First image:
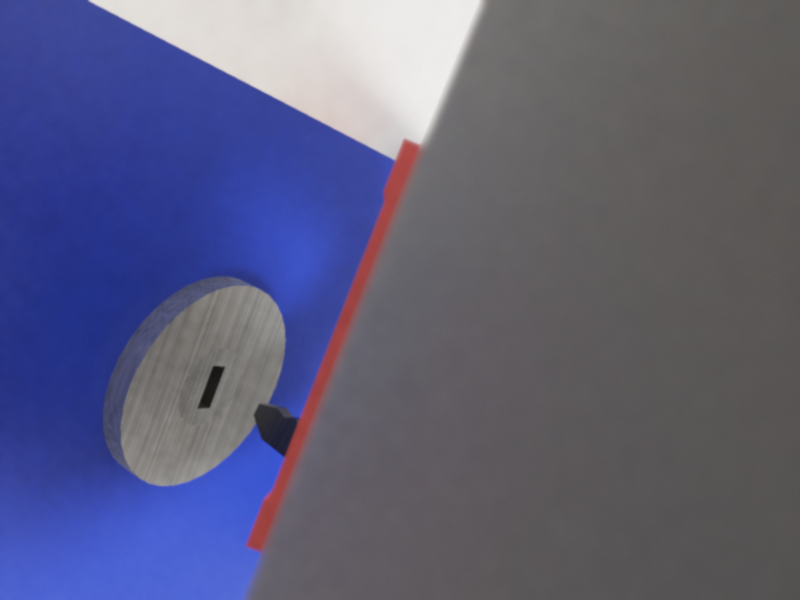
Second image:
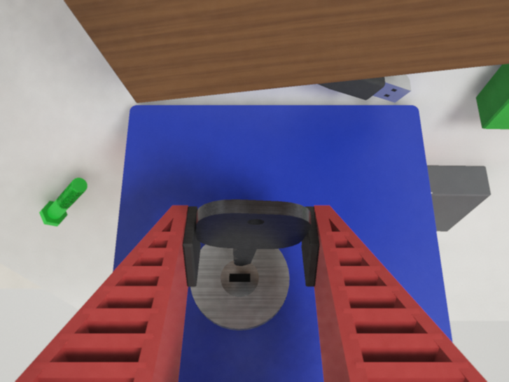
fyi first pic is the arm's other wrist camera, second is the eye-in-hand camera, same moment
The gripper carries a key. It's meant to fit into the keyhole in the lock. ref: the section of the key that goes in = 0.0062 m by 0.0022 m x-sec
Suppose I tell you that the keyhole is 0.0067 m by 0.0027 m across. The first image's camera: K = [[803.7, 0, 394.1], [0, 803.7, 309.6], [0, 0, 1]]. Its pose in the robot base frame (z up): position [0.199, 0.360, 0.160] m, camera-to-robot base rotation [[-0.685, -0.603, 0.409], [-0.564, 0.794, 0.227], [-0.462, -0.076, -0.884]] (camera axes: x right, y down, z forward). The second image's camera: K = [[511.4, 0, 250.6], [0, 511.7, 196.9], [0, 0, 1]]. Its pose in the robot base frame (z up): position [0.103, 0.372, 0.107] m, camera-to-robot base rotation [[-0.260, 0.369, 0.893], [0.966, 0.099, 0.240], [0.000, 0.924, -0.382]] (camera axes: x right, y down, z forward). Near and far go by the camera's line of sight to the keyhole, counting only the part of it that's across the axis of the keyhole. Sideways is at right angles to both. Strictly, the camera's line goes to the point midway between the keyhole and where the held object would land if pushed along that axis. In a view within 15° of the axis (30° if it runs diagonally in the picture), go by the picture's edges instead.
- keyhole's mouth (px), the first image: (211, 387)
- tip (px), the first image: (261, 409)
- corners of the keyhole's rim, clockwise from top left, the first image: (212, 365), (225, 366), (209, 407), (196, 408)
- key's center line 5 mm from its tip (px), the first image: (285, 427)
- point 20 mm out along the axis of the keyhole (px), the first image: (316, 450)
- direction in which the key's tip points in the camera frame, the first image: [-0.76, -0.48, 0.44]
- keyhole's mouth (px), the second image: (239, 277)
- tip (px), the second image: (239, 262)
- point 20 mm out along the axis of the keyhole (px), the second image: (238, 261)
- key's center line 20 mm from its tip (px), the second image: (246, 243)
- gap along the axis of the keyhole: 7 mm
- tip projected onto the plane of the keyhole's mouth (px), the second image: (240, 268)
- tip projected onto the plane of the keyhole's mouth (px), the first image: (224, 387)
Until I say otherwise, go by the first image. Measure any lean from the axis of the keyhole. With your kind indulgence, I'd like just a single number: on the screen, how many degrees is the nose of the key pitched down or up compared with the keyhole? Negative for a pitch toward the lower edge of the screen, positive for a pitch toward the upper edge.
+6°
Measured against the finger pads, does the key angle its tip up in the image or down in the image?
up
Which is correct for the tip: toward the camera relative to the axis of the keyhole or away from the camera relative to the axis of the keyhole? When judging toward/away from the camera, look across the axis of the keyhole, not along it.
away
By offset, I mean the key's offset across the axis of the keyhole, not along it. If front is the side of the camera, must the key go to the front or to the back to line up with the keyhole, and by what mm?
To the front, 3 mm.
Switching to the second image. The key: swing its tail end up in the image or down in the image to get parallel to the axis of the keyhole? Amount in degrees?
0°
